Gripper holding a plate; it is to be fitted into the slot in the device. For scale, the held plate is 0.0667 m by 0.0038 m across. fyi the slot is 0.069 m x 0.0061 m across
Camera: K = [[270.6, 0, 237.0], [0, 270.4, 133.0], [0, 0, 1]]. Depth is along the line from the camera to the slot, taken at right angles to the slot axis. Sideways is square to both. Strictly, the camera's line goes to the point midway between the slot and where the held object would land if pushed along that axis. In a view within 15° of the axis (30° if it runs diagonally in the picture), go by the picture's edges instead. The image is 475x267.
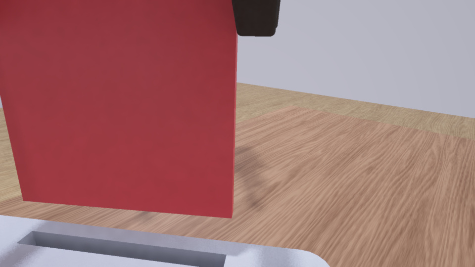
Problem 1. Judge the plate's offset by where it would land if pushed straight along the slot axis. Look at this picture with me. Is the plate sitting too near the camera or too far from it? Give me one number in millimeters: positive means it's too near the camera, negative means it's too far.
-1 mm
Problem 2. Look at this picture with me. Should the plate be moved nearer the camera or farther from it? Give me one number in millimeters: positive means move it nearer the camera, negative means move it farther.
+1 mm
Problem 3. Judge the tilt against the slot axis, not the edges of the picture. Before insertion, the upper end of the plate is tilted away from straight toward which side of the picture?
Right
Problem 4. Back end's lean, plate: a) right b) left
a
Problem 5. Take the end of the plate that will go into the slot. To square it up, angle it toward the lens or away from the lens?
Away from the lens
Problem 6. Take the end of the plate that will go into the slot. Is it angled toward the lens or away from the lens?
Toward the lens
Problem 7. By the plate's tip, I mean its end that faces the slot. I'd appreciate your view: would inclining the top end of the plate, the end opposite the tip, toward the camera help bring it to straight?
Yes
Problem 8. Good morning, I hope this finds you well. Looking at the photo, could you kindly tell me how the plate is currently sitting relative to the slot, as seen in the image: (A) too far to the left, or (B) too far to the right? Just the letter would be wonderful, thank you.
B
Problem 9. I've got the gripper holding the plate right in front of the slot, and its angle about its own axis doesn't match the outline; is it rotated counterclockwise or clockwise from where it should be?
It's rotated 2° counterclockwise from where it should be.
